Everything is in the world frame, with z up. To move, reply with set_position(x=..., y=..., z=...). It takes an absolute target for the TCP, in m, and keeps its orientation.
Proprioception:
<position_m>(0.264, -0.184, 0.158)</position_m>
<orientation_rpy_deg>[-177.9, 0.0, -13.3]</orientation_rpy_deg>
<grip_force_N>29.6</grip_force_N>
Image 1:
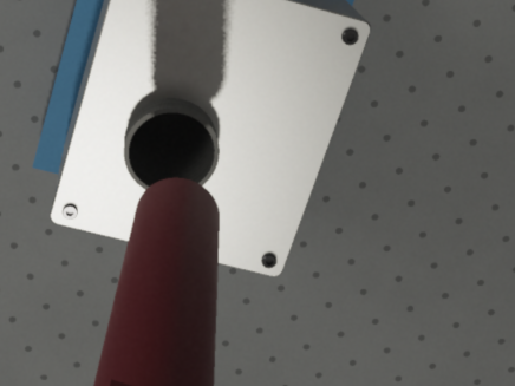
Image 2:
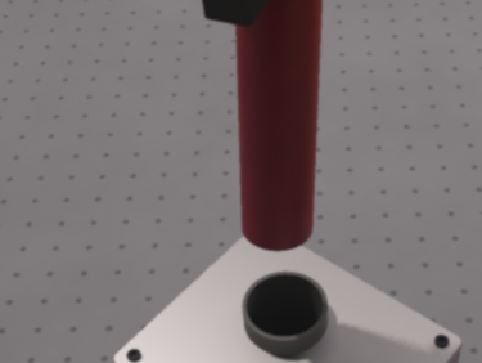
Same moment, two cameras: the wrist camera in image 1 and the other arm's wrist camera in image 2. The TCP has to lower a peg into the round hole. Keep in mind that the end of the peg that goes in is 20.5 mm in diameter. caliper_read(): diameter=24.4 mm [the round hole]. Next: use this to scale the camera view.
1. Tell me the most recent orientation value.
[-177.9, 0.0, -13.3]
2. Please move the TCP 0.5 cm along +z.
set_position(x=0.264, y=-0.184, z=0.163)
